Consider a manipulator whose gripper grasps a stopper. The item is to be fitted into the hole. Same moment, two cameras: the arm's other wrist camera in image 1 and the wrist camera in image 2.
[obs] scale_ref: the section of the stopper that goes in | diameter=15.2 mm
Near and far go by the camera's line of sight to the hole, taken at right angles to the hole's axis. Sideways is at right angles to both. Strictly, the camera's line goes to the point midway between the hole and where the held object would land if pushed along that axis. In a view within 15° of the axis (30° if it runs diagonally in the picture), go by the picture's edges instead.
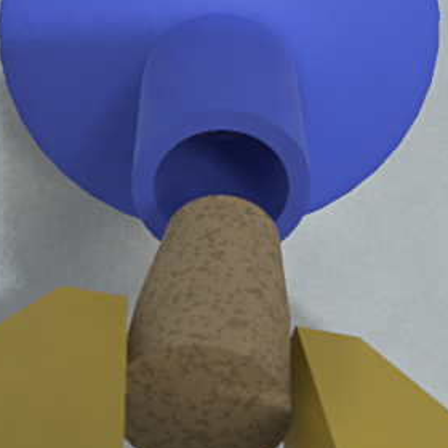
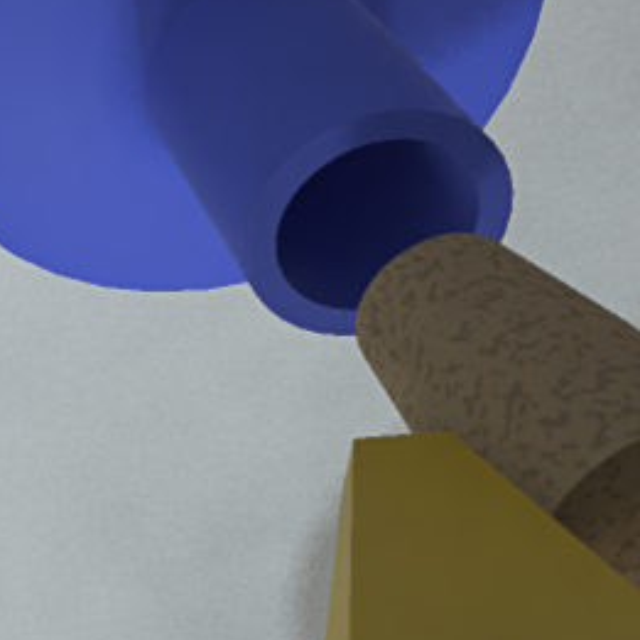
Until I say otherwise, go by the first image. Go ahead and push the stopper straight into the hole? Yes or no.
No. Tilt the stopper's rear end 5° right, pivoting on its tip. Then push it straight in.
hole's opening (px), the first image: (221, 189)
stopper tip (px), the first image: (222, 243)
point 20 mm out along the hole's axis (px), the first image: (223, 297)
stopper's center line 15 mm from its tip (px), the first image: (209, 337)
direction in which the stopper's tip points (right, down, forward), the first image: [0.09, -0.62, 0.78]
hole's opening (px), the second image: (377, 227)
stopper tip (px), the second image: (438, 308)
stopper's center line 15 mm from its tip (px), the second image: (565, 433)
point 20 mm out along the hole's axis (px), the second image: (501, 388)
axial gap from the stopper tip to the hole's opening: 10.7 mm
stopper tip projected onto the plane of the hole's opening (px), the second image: (376, 227)
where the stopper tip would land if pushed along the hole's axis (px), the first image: (221, 189)
